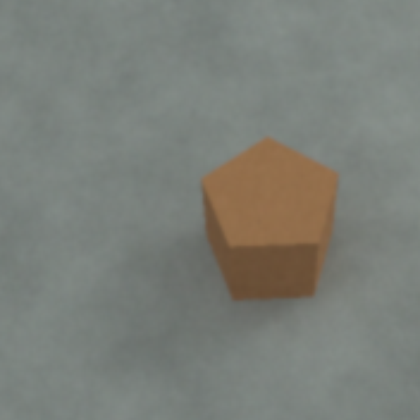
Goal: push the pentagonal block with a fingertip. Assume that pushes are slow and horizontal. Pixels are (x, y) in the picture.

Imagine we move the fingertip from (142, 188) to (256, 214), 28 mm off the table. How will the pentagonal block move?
It slides along with almost no turn.
